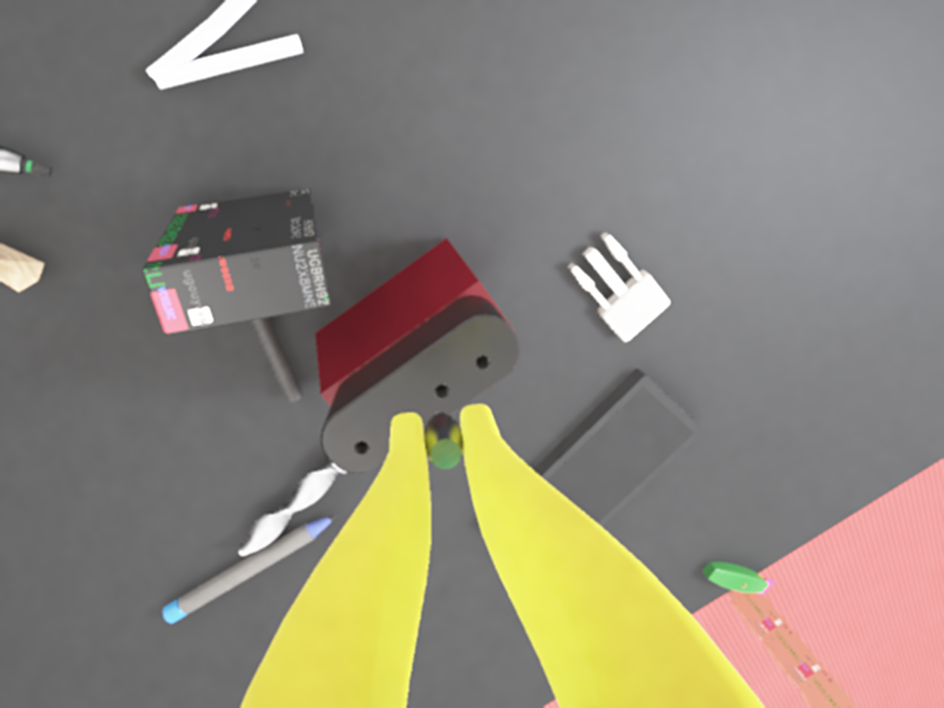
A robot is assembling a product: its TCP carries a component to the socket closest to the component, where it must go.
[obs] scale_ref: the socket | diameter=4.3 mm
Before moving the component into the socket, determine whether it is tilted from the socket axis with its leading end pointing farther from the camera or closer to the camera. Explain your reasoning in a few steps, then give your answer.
Leading end at [440, 418]
30 mm back along its center line: [445, 451]
If it were straight, that would be at [447, 469]
The difference has a component of 17.7 px closer to the camera
At about 4.59 px/mm, that's 17.7 / 4.59 = 3.9 mm
Its tail end leans asin(3.9 / 30) = 7° that way, so its leading end points farther from the camera
Answer: Farther
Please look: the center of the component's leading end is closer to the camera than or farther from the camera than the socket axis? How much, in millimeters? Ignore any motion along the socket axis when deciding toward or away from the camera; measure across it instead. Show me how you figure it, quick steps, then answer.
Leading end at [440, 418], socket at [441, 391]
Gap along the axis ≈ 26.7 mm
Pushed straight in, it lands at [435, 386]
Its miss has a component of 5.9 px closer to the camera
Scale that way ≈ 3.28 px/mm
Offset = 5.9 / 3.28 = 1.8 mm
Answer: 1.8 mm closer
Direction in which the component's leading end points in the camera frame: [-0.08, -0.12, 0.99]
